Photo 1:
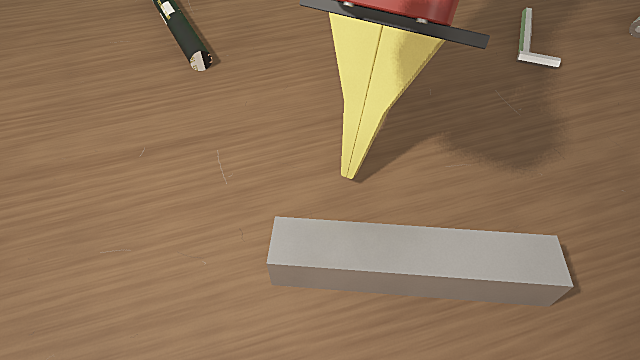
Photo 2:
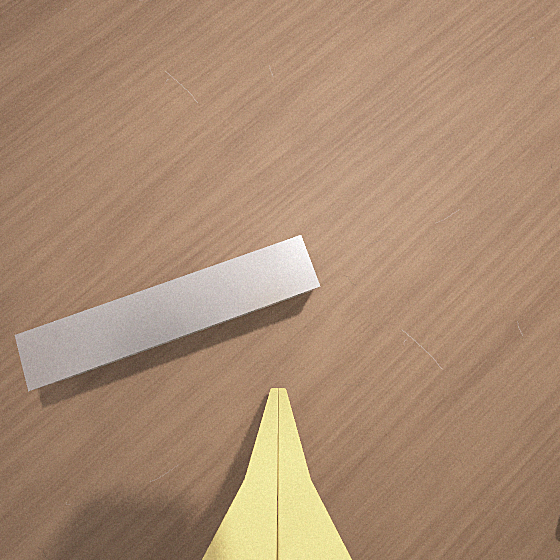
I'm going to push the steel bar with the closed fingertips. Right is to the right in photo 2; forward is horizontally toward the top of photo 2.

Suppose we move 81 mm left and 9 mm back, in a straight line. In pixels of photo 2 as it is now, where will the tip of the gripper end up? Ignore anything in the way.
(104, 413)

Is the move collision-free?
Yes
